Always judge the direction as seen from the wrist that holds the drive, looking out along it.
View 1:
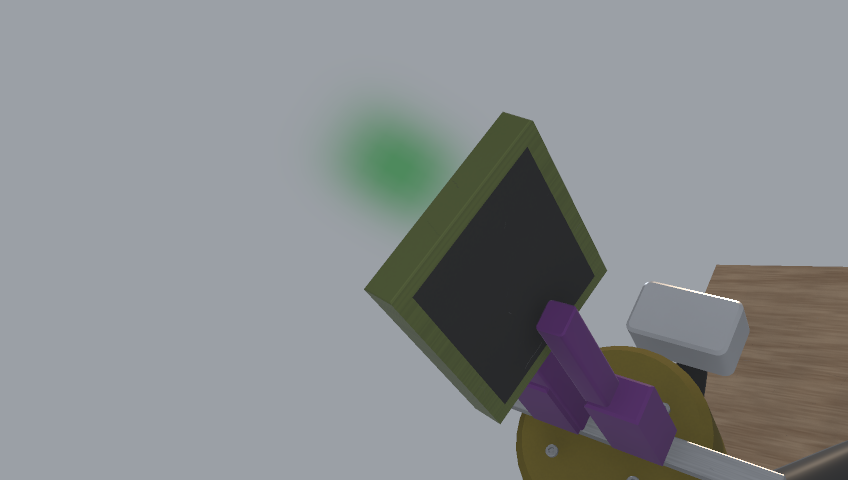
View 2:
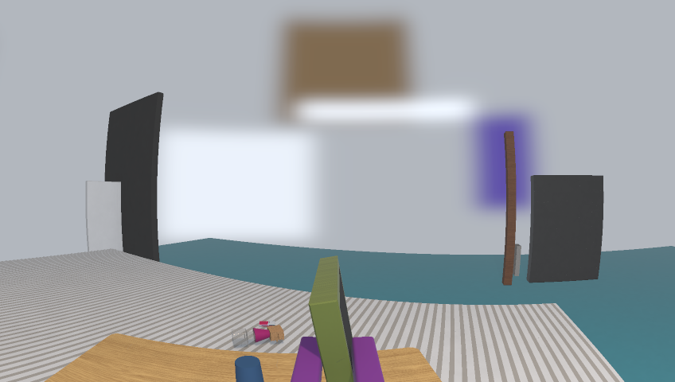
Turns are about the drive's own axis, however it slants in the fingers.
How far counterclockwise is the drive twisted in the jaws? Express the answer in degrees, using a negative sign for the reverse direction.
10
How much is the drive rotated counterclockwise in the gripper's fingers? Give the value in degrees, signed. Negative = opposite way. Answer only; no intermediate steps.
10
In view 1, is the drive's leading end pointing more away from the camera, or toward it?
toward
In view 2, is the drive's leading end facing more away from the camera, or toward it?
away
